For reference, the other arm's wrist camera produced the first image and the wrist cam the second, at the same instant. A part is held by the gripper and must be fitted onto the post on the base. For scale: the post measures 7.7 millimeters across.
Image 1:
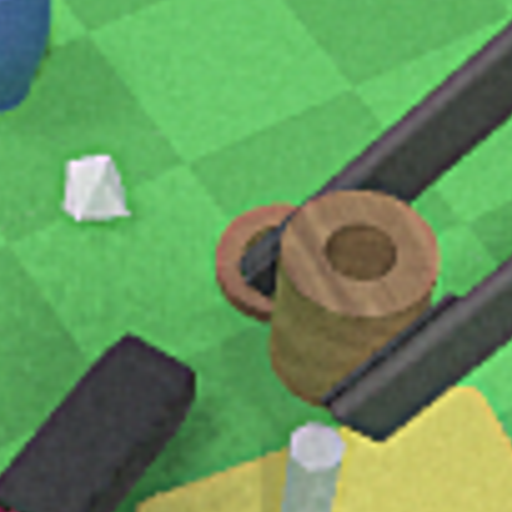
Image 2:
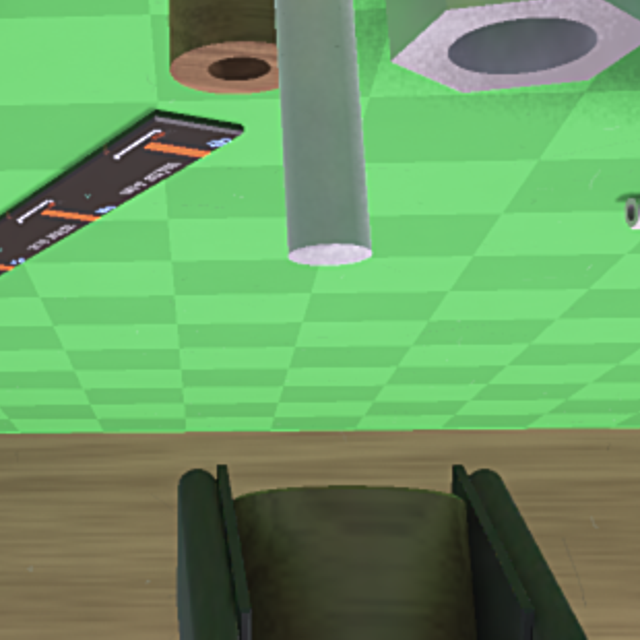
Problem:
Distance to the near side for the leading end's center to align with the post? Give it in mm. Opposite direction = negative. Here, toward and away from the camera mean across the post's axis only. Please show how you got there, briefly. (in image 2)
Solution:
Image 2: leading end at (346, 501), post at (329, 255)
Image 1: leading end at (341, 352), post at (316, 446)
Let g be the gap along the axis, d the offset away from image 2's camera, and s the offset to the right in image 2
s ≈ 0.1 mm
In image 2 it looks 20.8 mm out along the axis: 0.97 g + 0.25 d = 20.8
In image 1 it looks 12.8 mm out along the axis: 0.53 g - 0.61 d - 0.59 s = 12.8
Solving: g = 22.0 mm, d = -2.0 mm
Answer: -2.0
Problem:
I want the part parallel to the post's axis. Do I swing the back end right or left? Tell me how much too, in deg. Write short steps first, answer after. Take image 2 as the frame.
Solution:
Leading end at (346, 501)
10 mm back along its center line: (353, 628)
If it were straight, that would be at (354, 628)
The difference has a component of 1.7 px left
At about 12.3 px/mm, that's 1.7 / 12.3 = 0.1 mm
Its back end leans asin(0.1 / 10) = 1° that way, so its leading end points right
Answer: Right, 1°
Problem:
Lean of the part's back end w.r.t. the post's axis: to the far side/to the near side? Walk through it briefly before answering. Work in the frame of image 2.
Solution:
If it were straight, the part would be seen about 85° from end-on
It's seen about 83° from end-on
Its back end leans 85 - 83 = 2° to the near side, so its leading end points to the far side
Answer: Near side
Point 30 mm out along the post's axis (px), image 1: (335, 323)
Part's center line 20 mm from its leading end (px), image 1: (360, 254)
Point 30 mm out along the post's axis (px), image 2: (352, 603)
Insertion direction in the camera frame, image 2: [0.00, -0.92, 0.39]
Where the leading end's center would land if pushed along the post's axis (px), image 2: (330, 249)
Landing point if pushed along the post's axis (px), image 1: (327, 440)
